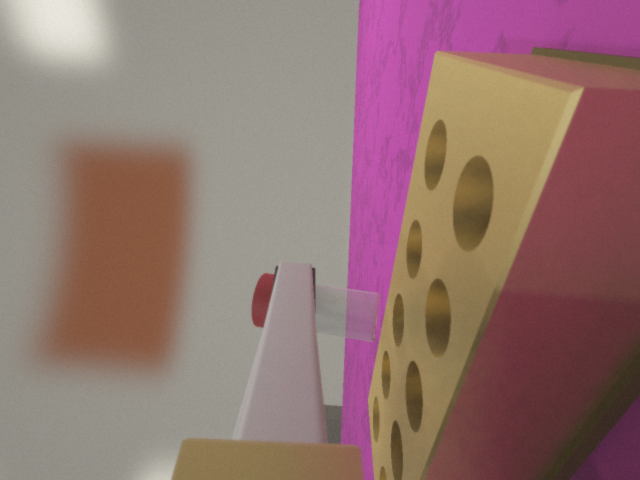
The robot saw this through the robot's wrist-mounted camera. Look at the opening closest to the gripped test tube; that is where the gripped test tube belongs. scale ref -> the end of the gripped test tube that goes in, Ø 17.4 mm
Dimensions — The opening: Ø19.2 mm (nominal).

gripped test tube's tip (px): [376, 317]
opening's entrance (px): [398, 319]
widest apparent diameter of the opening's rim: 54 px
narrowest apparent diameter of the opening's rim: 11 px
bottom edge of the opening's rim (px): [397, 347]
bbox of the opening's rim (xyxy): [392, 293, 404, 347]
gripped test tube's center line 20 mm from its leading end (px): [322, 309]
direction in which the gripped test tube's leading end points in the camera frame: [0.97, 0.11, -0.23]
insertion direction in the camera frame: [1.00, 0.06, -0.04]
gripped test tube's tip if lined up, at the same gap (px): [375, 318]
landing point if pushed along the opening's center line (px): [399, 319]
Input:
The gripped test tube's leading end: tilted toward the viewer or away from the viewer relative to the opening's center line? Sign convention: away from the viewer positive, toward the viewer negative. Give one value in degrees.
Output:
-10
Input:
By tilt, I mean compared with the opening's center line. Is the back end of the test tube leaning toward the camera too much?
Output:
No
